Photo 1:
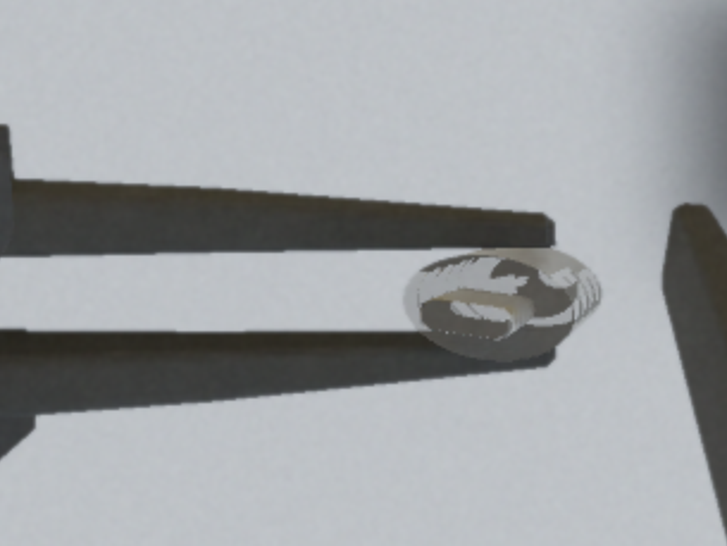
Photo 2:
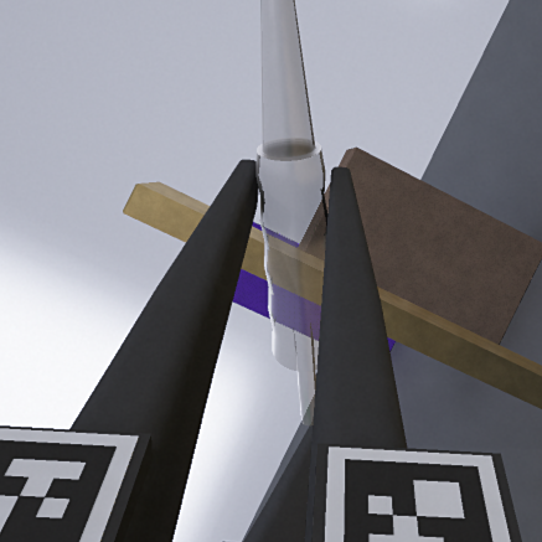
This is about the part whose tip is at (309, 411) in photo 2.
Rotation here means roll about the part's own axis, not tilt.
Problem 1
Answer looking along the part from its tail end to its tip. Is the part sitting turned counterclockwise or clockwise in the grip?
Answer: Counterclockwise
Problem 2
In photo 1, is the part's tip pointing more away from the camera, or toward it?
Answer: Toward
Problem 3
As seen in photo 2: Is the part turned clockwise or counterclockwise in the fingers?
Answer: Counterclockwise
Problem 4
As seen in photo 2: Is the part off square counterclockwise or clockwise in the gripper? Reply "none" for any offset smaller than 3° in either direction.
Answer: Counterclockwise
